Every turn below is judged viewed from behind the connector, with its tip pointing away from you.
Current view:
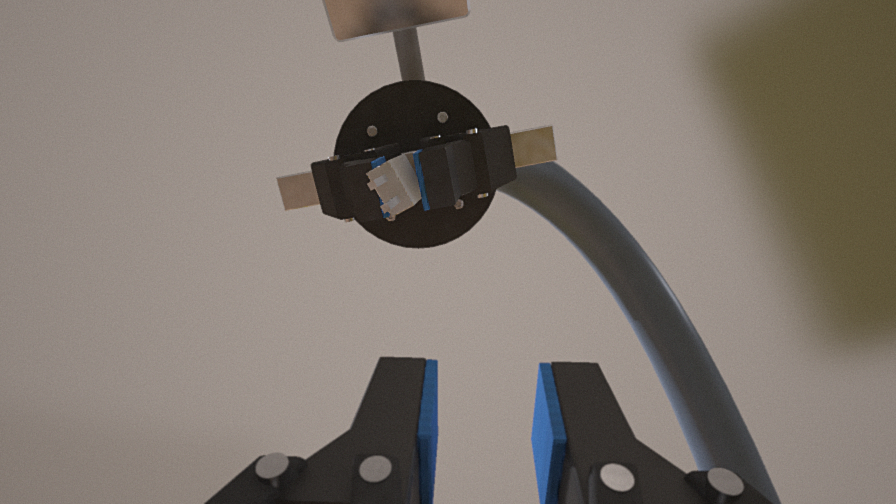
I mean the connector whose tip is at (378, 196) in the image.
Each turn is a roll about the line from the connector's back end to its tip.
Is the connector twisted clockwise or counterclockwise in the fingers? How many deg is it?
19 deg clockwise
